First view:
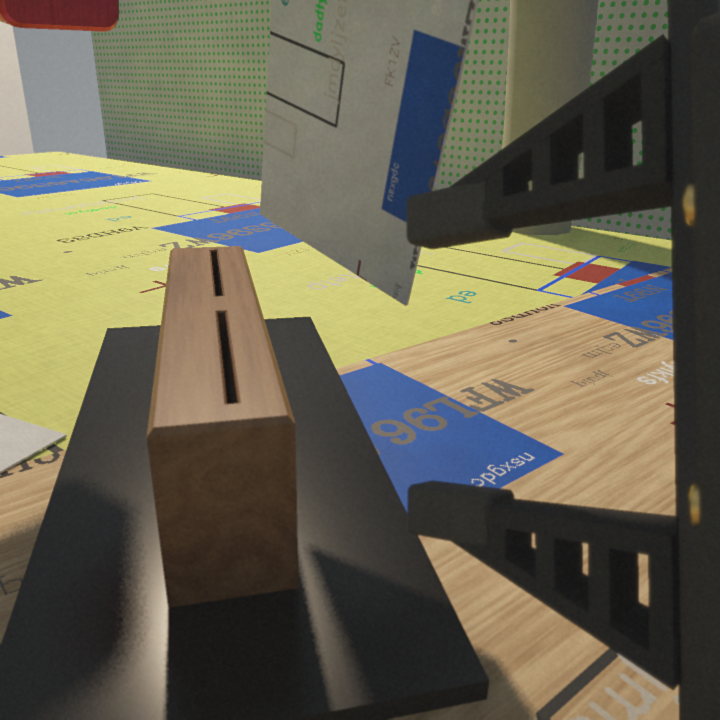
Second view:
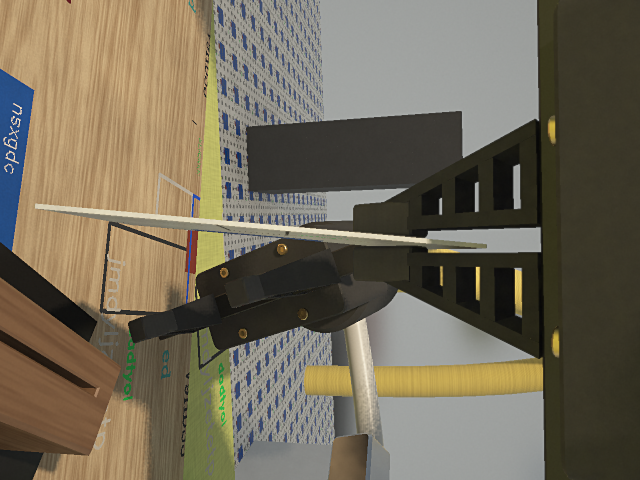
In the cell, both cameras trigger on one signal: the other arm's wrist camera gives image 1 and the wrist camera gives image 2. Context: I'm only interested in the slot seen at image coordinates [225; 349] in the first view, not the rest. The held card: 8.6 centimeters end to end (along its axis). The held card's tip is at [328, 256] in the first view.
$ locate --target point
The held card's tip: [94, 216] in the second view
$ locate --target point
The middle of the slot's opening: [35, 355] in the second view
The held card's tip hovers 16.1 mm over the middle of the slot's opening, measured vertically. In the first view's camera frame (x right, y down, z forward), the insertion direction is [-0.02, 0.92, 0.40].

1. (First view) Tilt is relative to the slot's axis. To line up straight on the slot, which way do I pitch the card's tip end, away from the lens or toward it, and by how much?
Toward the lens, 16°

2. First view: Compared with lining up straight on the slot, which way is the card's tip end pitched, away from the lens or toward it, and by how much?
Away from the lens, 16°

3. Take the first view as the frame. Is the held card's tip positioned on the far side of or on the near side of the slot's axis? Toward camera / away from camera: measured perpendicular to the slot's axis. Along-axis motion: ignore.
Far side

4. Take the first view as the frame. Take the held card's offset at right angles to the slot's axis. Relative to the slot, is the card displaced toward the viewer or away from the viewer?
Away from the viewer

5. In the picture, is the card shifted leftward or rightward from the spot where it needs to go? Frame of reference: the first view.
It's shifted rightward.

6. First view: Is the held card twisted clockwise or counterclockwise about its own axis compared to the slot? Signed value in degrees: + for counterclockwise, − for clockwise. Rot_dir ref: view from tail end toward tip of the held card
34

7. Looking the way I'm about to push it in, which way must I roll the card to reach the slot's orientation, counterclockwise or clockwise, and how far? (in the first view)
Clockwise, 34°.

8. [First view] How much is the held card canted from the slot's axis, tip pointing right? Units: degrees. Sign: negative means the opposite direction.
-5

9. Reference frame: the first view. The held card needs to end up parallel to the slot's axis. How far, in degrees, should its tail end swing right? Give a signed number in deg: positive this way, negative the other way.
-5
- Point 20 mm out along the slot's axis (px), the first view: [220, 265]
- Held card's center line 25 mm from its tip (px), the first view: [340, 163]
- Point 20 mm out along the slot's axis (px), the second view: [108, 356]
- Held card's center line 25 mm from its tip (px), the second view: [199, 226]
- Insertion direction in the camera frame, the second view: [-0.98, 0.02, 0.19]
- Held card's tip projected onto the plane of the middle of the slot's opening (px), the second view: [36, 219]
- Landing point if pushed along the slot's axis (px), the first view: [328, 315]
